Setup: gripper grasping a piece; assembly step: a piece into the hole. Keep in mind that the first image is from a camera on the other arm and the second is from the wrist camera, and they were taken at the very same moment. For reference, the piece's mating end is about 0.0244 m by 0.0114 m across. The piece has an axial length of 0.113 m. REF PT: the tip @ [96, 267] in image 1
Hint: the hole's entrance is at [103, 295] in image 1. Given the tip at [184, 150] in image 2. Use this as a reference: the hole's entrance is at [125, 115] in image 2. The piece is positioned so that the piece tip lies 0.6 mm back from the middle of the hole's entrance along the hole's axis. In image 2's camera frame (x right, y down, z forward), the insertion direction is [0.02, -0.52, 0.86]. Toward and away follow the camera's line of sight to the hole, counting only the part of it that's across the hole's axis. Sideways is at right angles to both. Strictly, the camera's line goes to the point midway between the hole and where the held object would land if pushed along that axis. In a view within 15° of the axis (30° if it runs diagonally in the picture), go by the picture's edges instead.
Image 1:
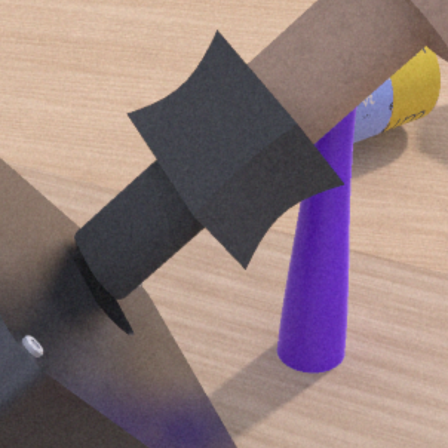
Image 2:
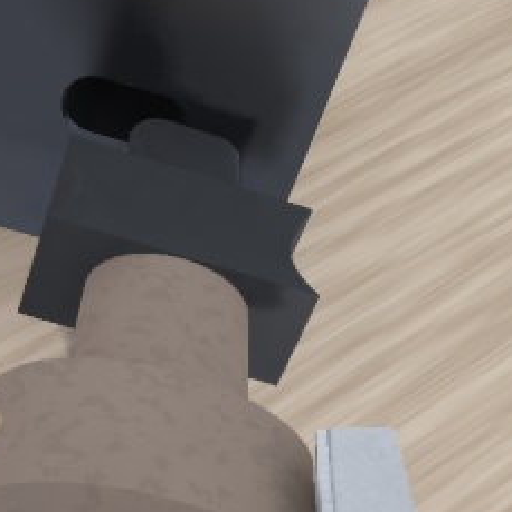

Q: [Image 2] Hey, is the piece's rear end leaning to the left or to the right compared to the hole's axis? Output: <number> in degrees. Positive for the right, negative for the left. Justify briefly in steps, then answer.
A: Tip at [184, 150]
50 mm back along its center line: [169, 284]
If it were straight, that would be at [171, 279]
The difference has a component of 1.1 px to the left
At about 5.73 px/mm, that's 1.1 / 5.73 = 0.2 mm
Its rear end leans asin(0.2 / 50) = 0° that way
=> 0
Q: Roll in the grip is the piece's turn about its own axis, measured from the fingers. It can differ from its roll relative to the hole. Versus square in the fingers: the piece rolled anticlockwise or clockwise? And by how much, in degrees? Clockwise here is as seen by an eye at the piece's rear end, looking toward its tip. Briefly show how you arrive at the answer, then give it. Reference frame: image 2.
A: Across its tip, its midline runs from [133, 133] to [235, 165]
Square in the fingers, that would run from [131, 151] to [238, 148]
So it's rolled about 21° clockwise
=> clockwise, 21°
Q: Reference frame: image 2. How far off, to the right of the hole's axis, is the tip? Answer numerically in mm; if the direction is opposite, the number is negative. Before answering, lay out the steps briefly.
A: Tip at [184, 150], hole at [125, 115]
Gap along the axis ≈ 0.6 mm
Pushed straight in, it lands at [185, 148]
Its miss has a component of 64.0 px to the right
Scale that way ≈ 4.75 px/mm
Offset = 64.0 / 4.75 = 13.5 mm
=> 13.5
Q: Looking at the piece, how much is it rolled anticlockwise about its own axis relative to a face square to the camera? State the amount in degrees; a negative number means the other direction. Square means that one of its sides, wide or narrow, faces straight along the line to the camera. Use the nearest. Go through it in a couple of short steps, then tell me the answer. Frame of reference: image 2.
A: Across its tip, its midline runs from [133, 133] to [235, 165]
Square to the camera, that would run from [131, 143] to [238, 156]
So it's rolled about 12° clockwise
=> -12
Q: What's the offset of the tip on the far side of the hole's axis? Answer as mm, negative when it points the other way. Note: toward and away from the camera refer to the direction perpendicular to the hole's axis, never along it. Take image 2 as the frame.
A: 5.4
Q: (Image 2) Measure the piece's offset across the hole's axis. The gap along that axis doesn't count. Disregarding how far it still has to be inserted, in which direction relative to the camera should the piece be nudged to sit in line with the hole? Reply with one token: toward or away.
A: toward
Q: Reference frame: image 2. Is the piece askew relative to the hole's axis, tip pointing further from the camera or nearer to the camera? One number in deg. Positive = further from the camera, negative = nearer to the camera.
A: -1
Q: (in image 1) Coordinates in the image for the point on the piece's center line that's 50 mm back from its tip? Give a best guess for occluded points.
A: [258, 123]
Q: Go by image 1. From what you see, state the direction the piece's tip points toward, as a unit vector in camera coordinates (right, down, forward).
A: [-0.75, 0.61, 0.24]
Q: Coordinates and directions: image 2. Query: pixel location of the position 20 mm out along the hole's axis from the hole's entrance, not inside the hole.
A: [115, 159]
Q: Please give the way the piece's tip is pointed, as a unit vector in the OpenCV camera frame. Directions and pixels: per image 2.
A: [0.03, -0.53, 0.84]
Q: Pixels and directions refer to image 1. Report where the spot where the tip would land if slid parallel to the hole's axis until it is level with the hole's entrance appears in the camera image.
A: [94, 269]
